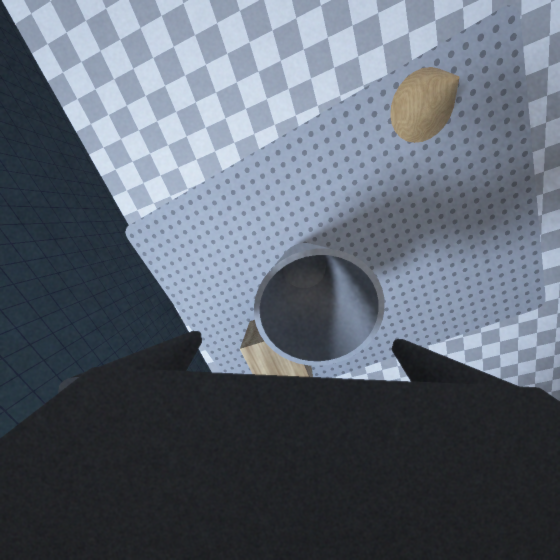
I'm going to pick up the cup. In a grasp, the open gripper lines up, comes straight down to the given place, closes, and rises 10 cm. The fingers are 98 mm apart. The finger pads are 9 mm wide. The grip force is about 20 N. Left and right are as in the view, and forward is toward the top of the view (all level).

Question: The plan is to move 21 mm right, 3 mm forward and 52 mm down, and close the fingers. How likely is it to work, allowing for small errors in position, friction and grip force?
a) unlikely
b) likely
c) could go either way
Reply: b
